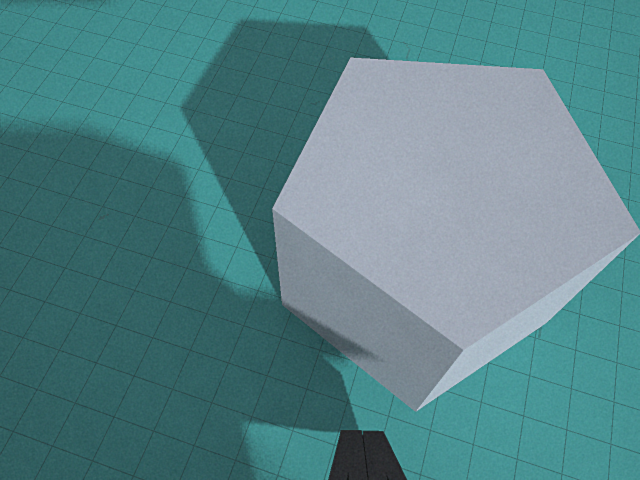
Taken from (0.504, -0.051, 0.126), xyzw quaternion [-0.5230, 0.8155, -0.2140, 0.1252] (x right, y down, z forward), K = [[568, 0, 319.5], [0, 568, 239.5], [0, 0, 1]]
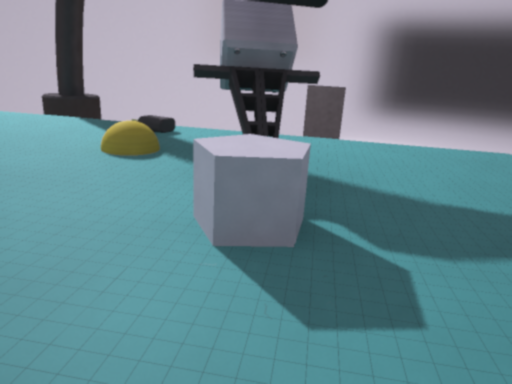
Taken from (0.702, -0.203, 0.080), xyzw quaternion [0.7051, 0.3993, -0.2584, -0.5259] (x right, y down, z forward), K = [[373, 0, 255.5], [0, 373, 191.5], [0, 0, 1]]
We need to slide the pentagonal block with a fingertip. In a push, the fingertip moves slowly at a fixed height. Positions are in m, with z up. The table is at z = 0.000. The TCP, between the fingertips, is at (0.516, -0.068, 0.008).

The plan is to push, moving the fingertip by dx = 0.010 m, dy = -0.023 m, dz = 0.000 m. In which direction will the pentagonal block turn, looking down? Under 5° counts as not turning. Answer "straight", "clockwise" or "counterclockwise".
counterclockwise
